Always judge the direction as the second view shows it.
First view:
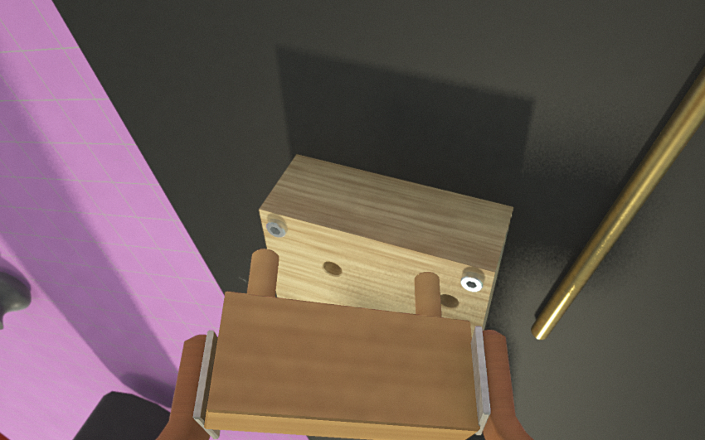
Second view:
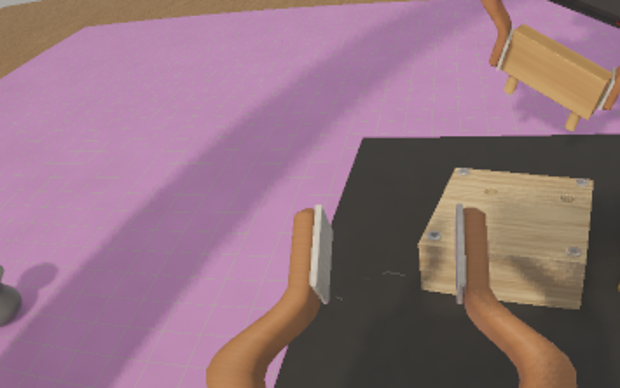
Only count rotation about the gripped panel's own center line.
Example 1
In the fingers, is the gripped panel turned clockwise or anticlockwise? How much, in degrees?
clockwise, 17°
